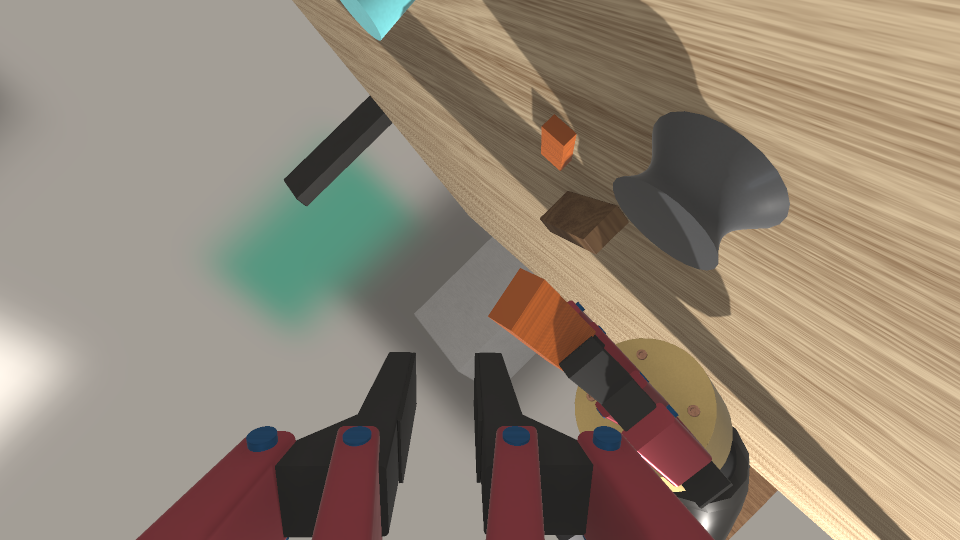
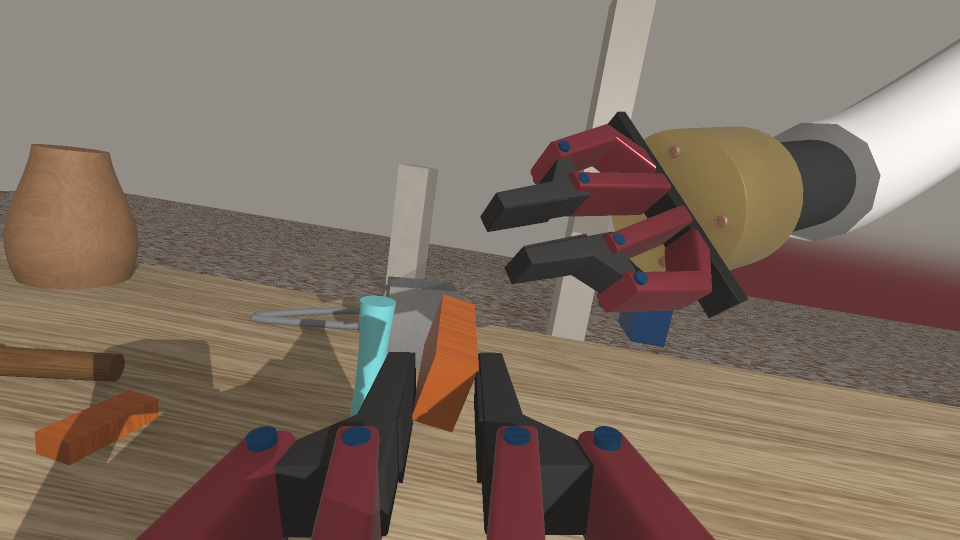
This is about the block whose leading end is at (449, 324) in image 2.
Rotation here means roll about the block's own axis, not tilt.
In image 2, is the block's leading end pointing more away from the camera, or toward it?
Away
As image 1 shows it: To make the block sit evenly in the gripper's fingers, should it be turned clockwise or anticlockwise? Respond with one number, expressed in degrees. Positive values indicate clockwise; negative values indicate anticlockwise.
19
